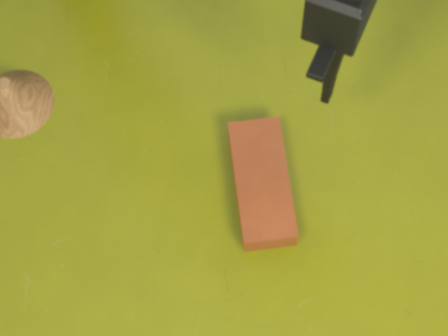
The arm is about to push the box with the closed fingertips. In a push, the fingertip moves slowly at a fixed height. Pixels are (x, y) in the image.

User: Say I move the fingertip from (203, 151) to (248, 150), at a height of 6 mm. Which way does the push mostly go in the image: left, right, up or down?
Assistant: right

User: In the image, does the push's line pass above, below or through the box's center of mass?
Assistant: Above it

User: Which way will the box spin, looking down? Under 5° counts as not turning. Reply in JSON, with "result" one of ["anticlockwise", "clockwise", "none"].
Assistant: {"result": "clockwise"}
